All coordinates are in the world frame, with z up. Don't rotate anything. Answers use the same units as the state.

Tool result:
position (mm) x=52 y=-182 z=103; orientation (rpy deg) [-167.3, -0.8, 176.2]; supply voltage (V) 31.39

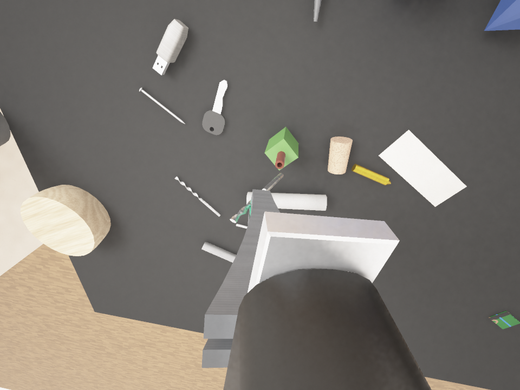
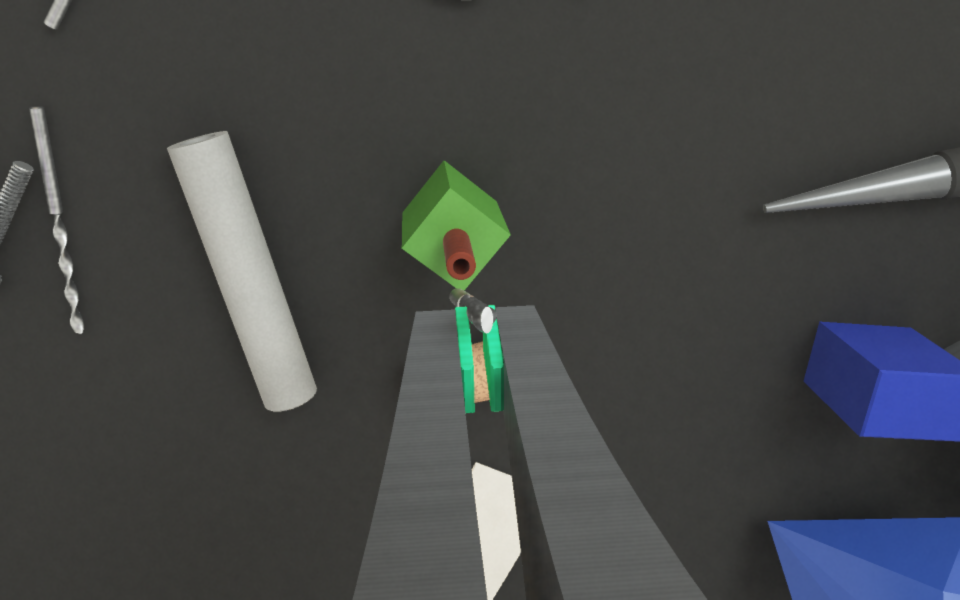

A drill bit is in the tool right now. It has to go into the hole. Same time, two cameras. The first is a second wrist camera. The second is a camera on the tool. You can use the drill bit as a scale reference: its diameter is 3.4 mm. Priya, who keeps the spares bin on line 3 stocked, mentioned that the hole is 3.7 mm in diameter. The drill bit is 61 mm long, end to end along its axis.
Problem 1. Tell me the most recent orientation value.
[-167.3, -0.8, 176.2]
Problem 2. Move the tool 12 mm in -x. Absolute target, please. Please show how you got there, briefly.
Now at x=52 y=-182 z=103
Move by x=-12 y=0 z=0
x: 52 - 12 = 40
y: -182 + 0 = -182
z: 103 + 0 = 103
=> x=40 y=-182 z=103
